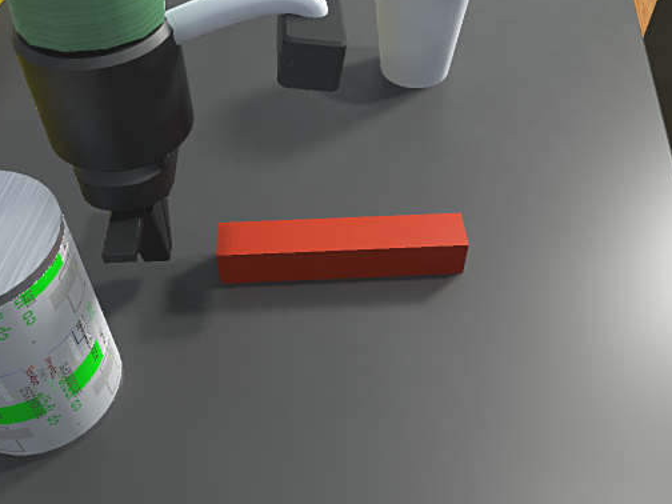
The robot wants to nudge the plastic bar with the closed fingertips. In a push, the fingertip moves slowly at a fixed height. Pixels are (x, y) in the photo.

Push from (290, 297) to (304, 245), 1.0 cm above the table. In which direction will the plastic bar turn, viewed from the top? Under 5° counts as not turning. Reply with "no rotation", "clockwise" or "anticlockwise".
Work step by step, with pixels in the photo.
In the photo, it goes mostly up.
The center of mass is at (341, 248).
The push's line passes left of the center of mass.
Pushing up, left of the center of mass, turns it clockwise.
Answer: clockwise
